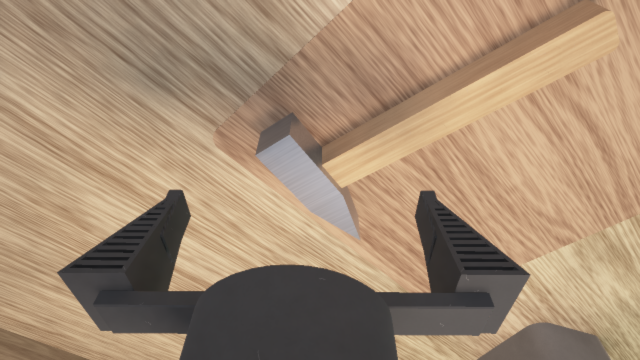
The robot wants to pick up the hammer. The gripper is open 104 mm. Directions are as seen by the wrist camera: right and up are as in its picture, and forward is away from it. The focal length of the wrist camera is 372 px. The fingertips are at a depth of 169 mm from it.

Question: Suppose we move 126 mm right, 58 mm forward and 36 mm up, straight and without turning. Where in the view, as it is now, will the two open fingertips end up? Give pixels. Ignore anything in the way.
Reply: (428, 138) and (599, 139)

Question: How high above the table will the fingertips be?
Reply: 9 mm

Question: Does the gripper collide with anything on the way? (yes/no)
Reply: yes
